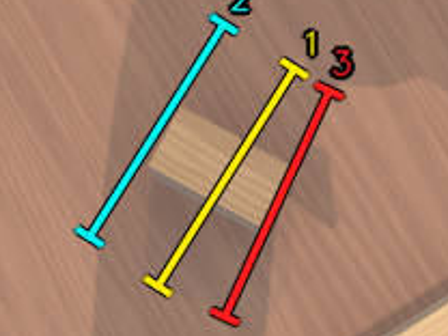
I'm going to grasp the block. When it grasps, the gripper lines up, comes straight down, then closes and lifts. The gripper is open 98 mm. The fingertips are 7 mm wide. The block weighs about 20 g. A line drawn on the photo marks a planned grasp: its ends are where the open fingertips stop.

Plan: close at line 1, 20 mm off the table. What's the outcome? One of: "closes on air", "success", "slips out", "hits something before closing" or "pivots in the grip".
success
